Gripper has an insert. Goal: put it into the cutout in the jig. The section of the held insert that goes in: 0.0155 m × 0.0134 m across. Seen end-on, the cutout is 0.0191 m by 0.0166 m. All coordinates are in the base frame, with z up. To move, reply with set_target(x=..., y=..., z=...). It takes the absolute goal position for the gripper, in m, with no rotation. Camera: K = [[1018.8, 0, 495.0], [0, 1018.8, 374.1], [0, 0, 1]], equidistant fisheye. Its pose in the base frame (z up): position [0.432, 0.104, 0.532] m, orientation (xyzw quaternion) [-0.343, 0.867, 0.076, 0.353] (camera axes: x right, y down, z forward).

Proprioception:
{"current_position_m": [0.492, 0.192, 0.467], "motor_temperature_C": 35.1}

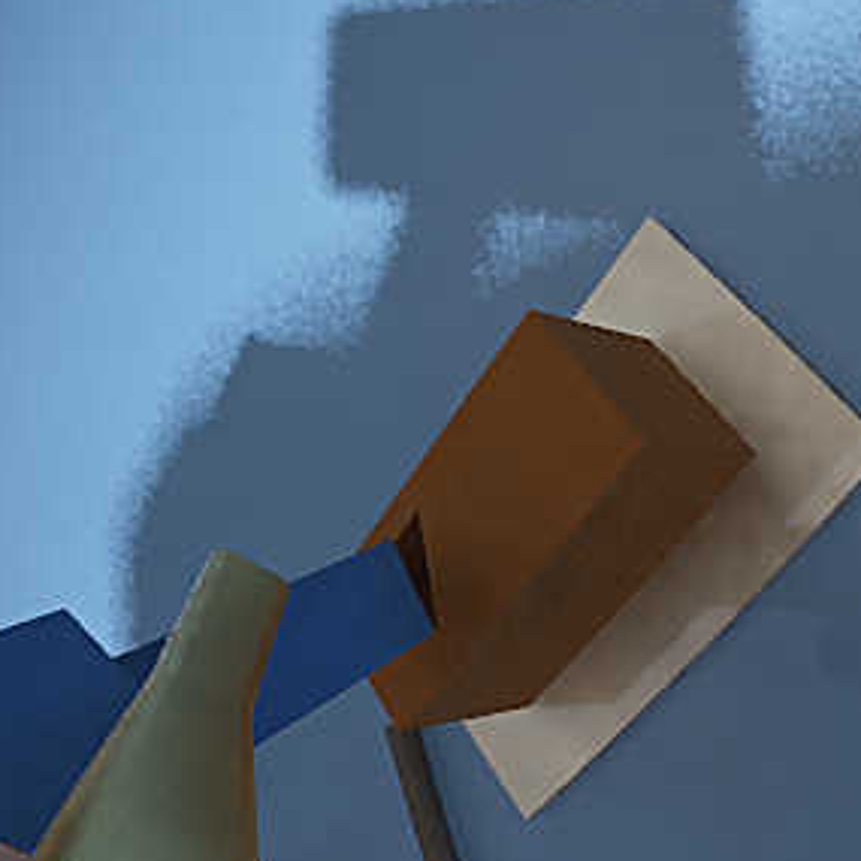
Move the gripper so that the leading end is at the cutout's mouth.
set_target(x=0.497, y=0.193, z=0.460)
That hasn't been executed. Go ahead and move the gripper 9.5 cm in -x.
set_target(x=0.397, y=0.192, z=0.467)
